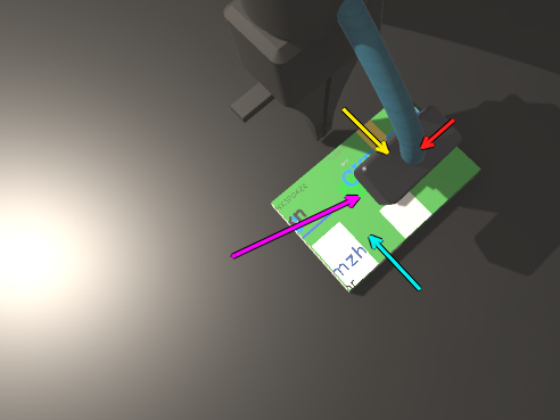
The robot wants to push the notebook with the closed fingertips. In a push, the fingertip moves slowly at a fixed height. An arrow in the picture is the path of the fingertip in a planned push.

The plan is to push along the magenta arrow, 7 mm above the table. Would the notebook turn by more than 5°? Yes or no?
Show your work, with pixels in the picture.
The push goes from [233, 256] to [357, 197].
In the picture, it goes mostly right.
The center of mass is at [376, 188].
The push's line passes through the center of mass.
Pushing right, through the center of mass, slides it with almost no turn.
Answer: No
